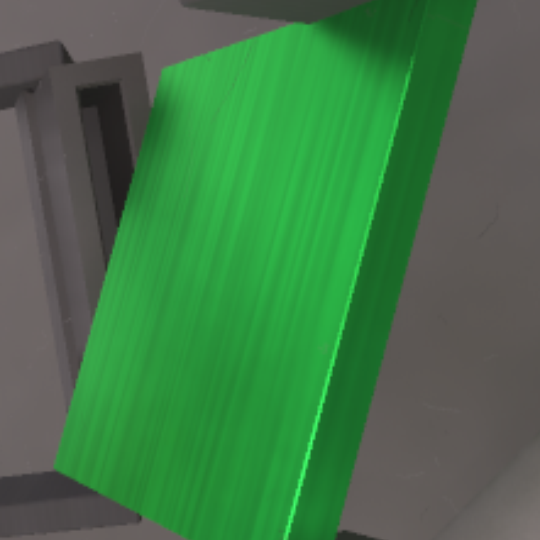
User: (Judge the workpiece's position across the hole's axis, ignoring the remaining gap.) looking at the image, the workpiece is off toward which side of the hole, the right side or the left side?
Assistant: the left side
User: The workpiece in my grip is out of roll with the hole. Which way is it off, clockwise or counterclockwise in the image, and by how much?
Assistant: Clockwise, by 26°.
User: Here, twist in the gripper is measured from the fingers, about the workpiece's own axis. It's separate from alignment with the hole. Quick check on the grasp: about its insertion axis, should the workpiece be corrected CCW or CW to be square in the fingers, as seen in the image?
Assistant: CCW
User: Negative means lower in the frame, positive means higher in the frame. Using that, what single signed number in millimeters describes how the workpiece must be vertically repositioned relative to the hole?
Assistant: -1.1 mm
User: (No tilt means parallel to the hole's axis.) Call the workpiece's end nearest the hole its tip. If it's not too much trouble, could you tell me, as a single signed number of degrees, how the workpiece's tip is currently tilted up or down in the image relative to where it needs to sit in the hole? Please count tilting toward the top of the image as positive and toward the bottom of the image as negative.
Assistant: +2°
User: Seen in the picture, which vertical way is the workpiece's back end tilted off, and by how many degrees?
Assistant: Down, 2°
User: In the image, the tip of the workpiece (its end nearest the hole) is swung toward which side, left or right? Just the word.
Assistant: left
